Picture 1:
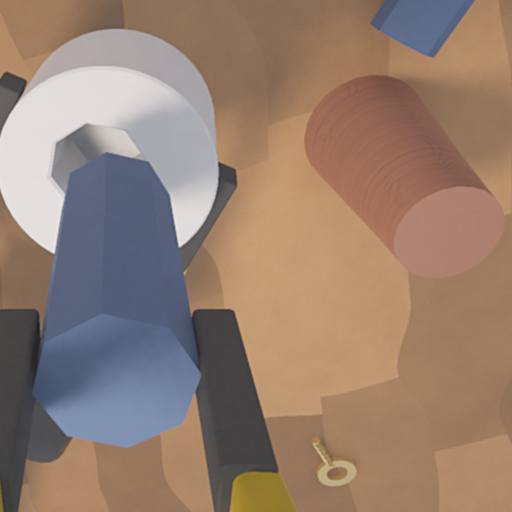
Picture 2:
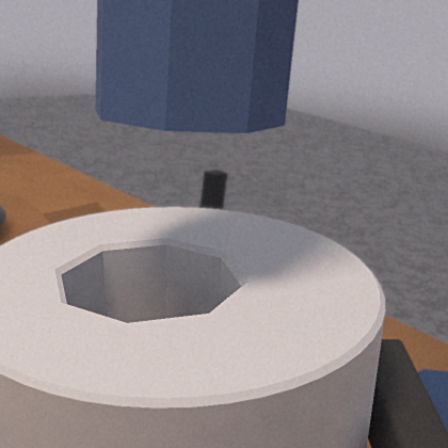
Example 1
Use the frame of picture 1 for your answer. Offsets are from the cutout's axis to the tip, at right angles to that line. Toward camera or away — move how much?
4.0 mm away from the camera.

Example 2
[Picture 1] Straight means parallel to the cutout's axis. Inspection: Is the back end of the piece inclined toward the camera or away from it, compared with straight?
The back end is inclined 5° toward the camera.

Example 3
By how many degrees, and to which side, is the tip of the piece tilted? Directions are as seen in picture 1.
5° to the left

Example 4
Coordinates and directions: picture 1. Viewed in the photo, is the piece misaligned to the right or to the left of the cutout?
Right

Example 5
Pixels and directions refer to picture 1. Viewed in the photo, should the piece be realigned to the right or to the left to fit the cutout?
Left
